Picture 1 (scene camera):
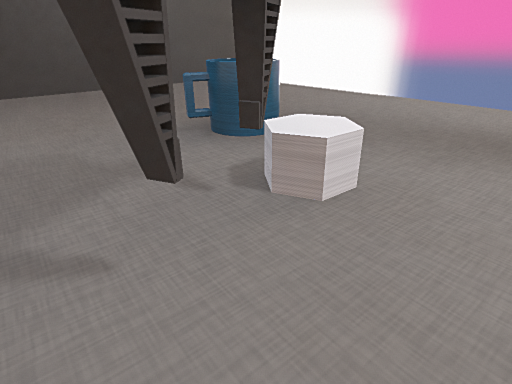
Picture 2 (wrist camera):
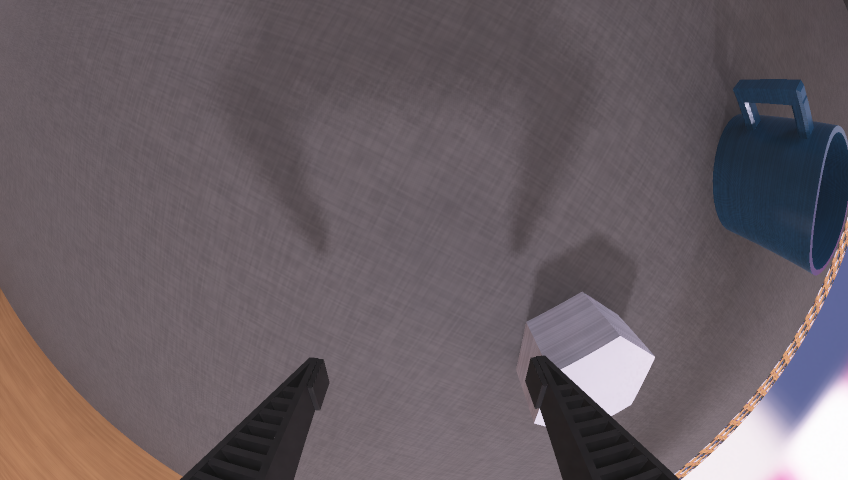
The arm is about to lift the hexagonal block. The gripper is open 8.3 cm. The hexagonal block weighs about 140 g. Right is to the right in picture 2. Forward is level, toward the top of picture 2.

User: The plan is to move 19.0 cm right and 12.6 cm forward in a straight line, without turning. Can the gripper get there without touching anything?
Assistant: No
